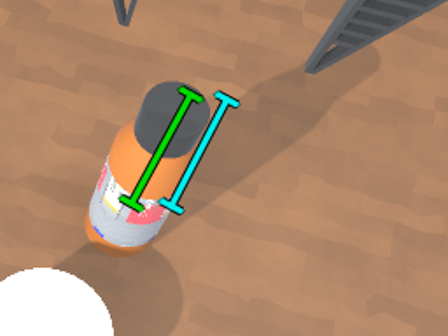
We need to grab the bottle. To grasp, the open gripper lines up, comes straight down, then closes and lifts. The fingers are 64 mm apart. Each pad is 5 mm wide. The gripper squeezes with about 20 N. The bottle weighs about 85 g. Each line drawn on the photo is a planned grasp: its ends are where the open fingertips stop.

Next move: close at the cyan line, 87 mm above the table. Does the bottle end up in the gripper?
No
